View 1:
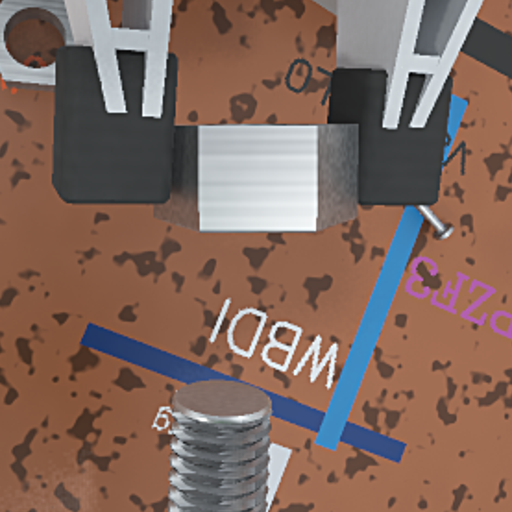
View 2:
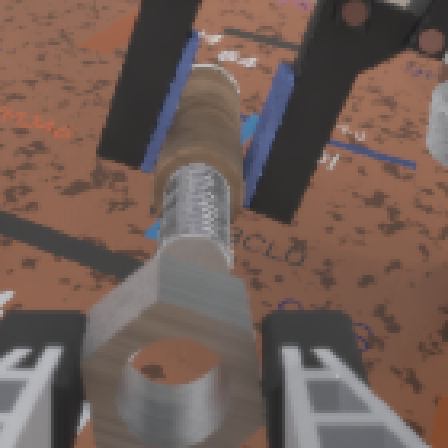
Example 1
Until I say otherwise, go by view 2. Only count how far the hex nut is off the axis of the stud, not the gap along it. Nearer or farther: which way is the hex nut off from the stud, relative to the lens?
Nearer

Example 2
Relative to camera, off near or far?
Near

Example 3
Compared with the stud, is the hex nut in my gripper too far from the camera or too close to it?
It's too close to the camera.

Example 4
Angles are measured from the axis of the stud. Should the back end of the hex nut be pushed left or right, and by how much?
Left, 3°

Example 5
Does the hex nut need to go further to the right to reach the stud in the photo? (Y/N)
Y

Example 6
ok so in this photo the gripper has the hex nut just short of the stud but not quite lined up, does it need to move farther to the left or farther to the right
farther to the right
